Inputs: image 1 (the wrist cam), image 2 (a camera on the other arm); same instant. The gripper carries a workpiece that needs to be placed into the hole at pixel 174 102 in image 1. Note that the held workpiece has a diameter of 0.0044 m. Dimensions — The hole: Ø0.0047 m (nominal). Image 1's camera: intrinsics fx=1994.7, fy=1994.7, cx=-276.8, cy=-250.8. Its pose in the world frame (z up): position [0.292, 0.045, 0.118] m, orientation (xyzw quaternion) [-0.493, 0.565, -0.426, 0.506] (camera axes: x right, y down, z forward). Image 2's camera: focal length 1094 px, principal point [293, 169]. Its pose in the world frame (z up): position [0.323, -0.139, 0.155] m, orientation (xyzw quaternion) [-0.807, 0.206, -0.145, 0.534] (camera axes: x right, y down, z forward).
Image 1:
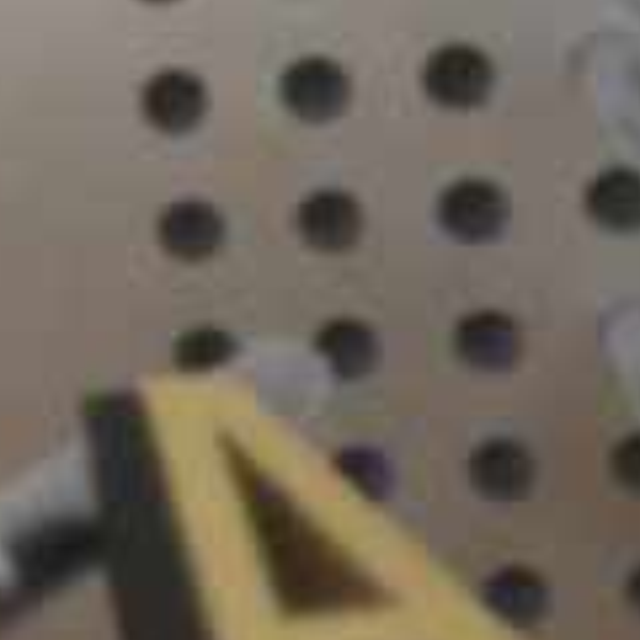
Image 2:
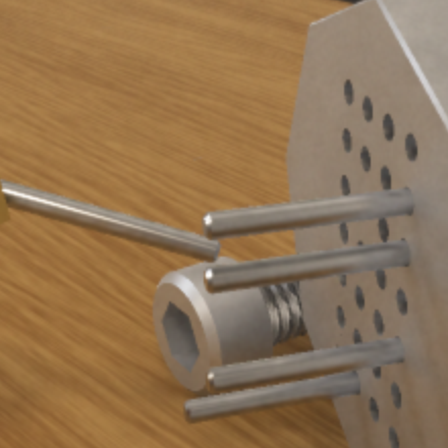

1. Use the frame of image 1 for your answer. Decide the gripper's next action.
Tilt the workpiece's back end 16° right and 18° away from the camera, pivoting on its leading end. Move the workpiece 4.8 mm left and 7.7 mm toward the camera. Then slide it straight in.
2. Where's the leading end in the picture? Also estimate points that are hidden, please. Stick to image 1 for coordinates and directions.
[293, 374]
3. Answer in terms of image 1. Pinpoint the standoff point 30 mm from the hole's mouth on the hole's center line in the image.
[190, 280]
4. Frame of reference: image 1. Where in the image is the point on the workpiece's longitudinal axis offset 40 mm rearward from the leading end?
[44, 534]
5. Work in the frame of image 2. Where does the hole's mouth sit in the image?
[345, 187]
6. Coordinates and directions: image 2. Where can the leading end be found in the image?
[218, 252]
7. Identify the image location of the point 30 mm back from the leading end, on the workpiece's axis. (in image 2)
[54, 207]
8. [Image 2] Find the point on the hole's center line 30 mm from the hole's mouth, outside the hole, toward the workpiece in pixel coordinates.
[189, 205]
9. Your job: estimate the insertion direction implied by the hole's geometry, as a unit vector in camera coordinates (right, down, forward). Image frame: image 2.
[0.95, -0.11, 0.29]
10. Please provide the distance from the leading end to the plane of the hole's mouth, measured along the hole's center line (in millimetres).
26.0 mm
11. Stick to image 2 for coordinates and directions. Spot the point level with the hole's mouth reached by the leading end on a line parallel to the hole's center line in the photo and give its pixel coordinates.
[353, 234]
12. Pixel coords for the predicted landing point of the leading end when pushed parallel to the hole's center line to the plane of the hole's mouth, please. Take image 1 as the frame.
[260, 201]
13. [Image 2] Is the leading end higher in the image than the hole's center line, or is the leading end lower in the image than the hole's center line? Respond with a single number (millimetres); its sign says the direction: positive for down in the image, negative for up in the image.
9.0
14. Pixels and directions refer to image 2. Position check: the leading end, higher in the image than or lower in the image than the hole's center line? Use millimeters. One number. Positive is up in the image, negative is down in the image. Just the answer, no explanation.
-9.0
